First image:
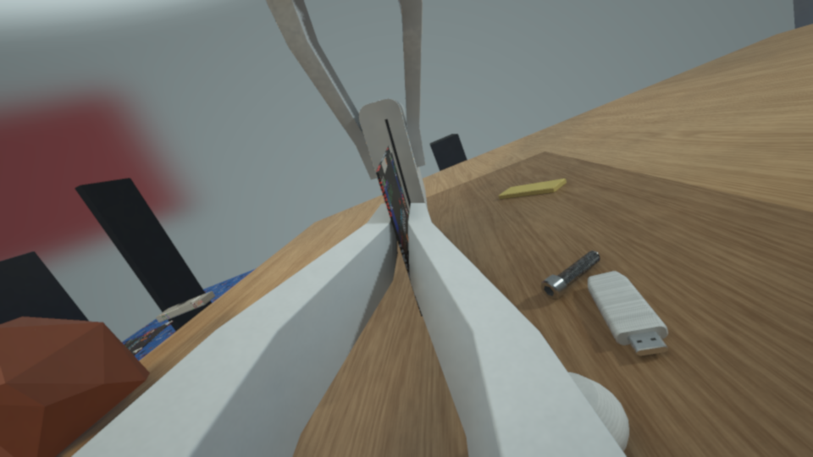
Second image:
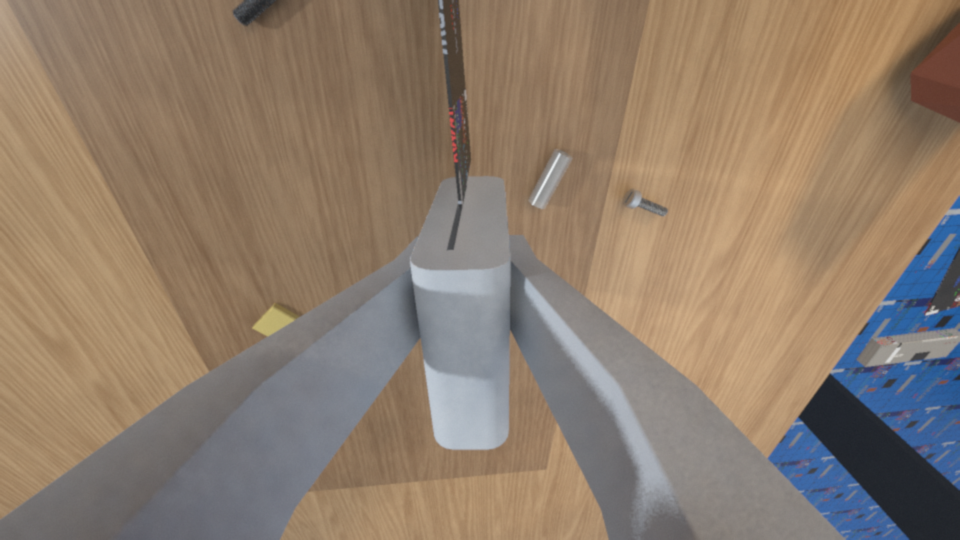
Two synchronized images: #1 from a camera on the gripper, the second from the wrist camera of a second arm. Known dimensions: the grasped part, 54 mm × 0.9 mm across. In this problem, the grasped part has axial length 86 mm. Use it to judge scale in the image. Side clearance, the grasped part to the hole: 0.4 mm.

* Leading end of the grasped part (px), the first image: (402, 191)
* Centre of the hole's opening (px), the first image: (399, 167)
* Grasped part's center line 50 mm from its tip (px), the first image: (402, 217)
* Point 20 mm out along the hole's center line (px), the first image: (397, 174)
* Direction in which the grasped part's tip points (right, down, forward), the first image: [-0.02, -0.36, 0.93]
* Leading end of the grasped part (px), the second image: (466, 179)
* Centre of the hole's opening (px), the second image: (458, 210)
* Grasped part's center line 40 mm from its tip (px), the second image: (453, 34)
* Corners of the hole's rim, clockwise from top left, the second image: (462, 184), (467, 184), (453, 249), (446, 249)
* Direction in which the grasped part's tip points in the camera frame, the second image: [0.06, 0.86, 0.51]
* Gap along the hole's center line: 5.7 mm
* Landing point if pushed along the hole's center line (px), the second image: (467, 196)
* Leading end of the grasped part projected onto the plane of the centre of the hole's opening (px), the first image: (402, 189)

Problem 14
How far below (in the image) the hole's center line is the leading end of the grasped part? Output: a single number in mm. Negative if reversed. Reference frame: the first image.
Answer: 12.9

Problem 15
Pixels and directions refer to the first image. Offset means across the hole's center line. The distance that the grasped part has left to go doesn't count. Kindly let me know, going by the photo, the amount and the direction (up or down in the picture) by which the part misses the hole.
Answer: Down, 12.9 mm

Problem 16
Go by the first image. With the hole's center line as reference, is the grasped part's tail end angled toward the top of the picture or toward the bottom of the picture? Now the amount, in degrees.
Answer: Up, 1°

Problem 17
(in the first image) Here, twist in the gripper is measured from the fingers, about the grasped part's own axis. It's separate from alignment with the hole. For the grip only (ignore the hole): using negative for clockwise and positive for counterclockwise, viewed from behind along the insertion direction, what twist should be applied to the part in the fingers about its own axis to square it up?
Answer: -14°

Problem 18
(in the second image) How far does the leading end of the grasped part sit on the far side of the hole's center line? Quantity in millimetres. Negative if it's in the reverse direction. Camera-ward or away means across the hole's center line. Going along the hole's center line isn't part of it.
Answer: 12.8

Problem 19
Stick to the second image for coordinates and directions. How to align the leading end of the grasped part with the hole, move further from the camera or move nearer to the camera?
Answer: Nearer
